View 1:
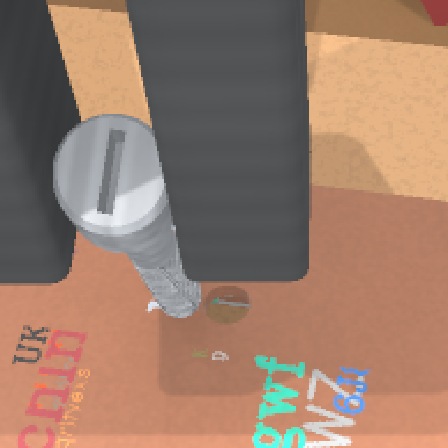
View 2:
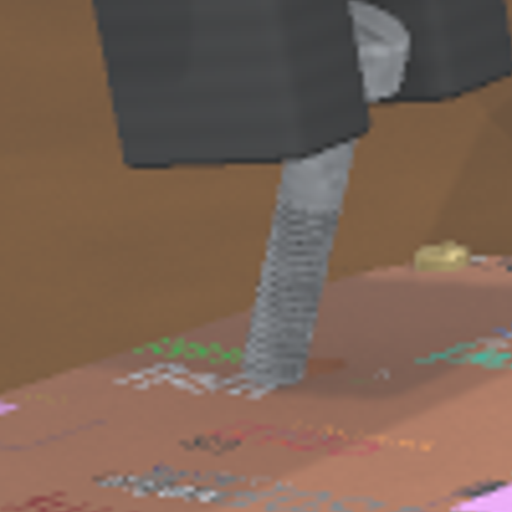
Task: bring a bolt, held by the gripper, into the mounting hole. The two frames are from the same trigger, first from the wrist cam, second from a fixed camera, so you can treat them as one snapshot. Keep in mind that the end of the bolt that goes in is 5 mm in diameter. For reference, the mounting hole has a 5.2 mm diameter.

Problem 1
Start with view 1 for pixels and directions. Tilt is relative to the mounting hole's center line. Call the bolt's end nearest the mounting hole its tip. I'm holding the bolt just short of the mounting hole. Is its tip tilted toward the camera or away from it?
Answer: Away from the camera.
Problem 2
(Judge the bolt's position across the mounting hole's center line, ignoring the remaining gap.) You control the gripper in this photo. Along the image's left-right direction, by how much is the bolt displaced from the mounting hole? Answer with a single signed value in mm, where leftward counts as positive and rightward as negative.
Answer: +4.9 mm
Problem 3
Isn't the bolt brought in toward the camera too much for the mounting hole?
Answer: No
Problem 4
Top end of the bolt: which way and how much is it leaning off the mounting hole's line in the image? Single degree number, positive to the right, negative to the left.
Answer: -4°
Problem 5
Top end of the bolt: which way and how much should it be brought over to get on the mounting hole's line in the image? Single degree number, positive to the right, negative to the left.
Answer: 4°
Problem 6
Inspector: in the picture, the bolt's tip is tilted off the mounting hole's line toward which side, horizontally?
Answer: Right
